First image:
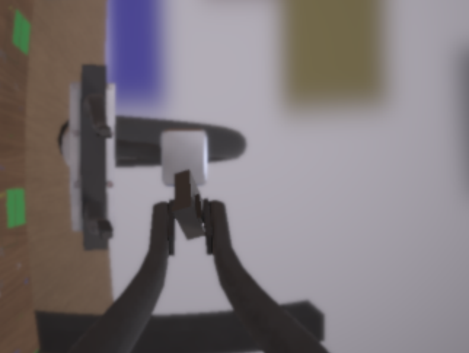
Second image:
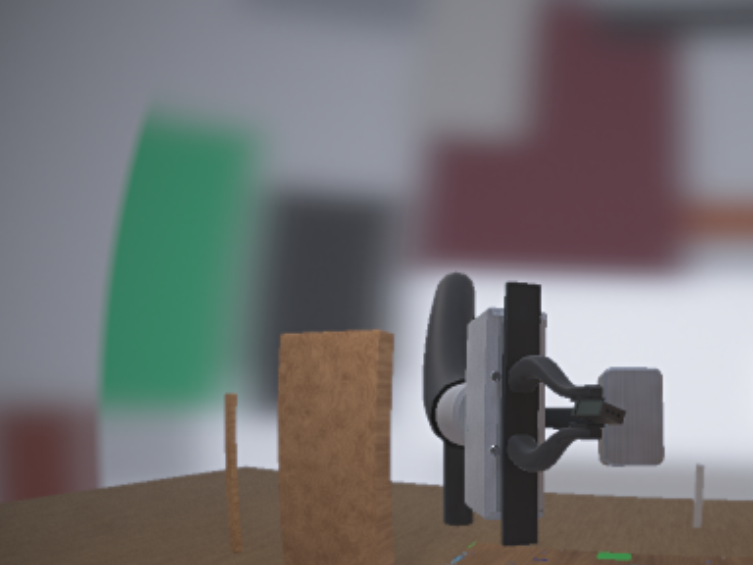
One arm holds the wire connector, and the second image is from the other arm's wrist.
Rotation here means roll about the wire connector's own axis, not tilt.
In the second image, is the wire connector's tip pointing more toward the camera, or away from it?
Toward
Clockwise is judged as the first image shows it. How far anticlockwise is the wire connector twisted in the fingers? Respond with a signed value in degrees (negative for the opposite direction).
18.6
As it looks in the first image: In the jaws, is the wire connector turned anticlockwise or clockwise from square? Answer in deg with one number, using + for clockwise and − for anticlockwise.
-18.6
